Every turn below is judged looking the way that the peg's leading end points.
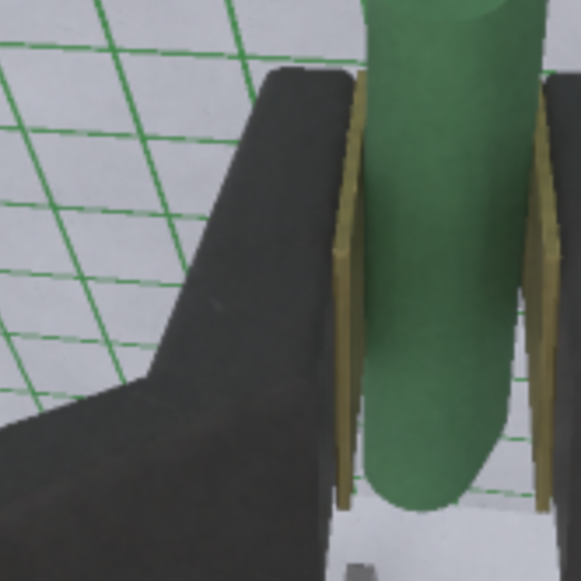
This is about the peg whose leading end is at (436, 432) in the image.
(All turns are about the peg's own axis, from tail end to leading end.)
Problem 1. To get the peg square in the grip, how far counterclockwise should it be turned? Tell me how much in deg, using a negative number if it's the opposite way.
29
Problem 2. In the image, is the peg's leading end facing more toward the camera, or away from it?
away
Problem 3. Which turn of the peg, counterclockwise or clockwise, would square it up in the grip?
counterclockwise
